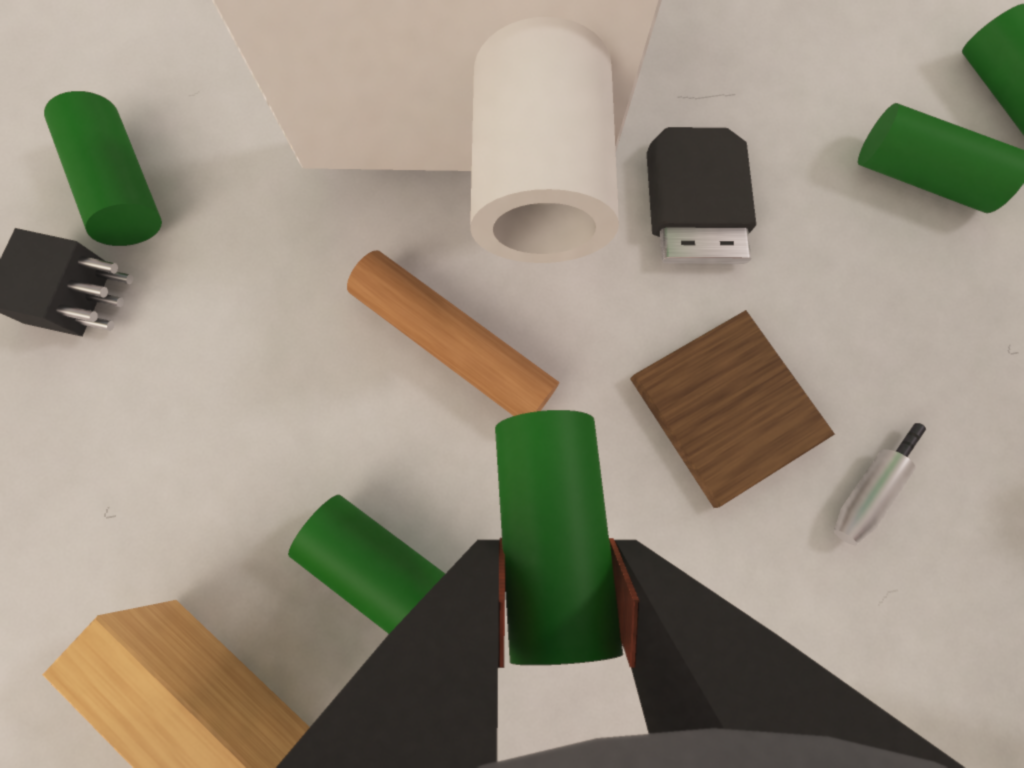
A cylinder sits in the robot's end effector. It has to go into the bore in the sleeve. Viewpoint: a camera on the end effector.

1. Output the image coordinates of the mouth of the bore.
(544, 230)

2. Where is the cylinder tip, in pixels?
(544, 425)

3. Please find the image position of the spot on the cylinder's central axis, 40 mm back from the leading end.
(563, 632)

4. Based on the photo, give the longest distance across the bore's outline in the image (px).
103 px

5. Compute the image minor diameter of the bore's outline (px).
51 px

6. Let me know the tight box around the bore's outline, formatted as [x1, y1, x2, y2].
[493, 203, 595, 253]

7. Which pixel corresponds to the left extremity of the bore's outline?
(493, 231)

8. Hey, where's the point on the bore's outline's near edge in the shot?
(543, 202)

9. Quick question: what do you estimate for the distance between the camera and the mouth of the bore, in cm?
13.6 cm

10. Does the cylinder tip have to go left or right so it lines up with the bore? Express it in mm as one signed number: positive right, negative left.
0.4

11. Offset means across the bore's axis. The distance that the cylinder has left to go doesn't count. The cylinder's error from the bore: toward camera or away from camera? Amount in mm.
Away from camera, 4.0 mm.

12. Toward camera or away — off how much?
4.0 mm away from the camera.

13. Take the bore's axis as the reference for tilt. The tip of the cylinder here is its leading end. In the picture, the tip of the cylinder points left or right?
left

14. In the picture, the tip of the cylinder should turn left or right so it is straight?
right

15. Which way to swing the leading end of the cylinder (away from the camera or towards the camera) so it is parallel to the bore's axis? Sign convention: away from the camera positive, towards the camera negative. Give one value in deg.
-5

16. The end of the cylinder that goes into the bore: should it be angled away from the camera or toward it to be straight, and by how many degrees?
Toward the camera, 5°
